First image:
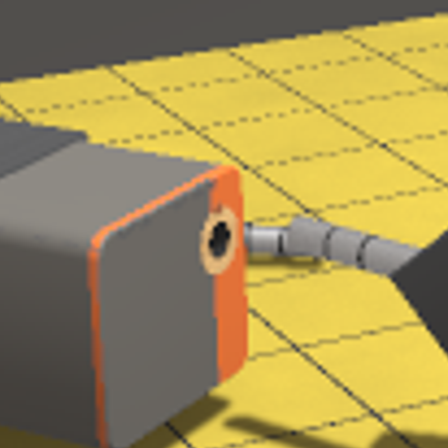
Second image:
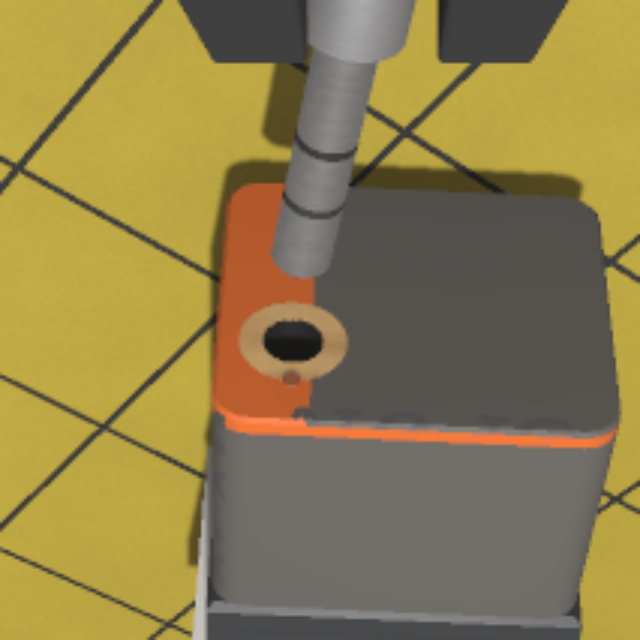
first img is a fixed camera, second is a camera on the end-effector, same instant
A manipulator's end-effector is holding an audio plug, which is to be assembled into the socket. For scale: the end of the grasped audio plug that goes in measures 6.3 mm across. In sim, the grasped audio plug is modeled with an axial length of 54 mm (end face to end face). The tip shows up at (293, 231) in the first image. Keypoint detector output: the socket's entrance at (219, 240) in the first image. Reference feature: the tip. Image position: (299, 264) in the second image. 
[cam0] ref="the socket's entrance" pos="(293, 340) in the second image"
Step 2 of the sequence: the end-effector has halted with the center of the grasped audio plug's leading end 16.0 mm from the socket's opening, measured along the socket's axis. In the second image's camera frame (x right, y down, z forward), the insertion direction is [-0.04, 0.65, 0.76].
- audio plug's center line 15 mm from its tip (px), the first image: (361, 250)
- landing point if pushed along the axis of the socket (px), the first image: (217, 218)
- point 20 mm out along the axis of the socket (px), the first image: (314, 257)
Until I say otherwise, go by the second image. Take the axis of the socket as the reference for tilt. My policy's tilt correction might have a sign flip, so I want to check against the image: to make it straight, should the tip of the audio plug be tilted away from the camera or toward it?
The tip should be tilted away from the camera.
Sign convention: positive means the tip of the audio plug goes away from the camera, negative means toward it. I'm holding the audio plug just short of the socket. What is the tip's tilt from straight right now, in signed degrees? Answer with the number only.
-2
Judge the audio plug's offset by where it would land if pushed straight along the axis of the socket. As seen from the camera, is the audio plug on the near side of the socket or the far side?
near
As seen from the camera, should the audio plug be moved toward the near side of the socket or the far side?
far
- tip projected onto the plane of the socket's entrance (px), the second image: (294, 368)
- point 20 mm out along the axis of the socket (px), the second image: (299, 208)
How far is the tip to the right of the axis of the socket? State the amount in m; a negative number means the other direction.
0.000
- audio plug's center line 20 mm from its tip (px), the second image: (332, 113)
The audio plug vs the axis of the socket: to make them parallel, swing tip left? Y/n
no
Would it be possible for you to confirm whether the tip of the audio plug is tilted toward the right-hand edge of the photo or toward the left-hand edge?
It is tilted toward the left-hand edge.
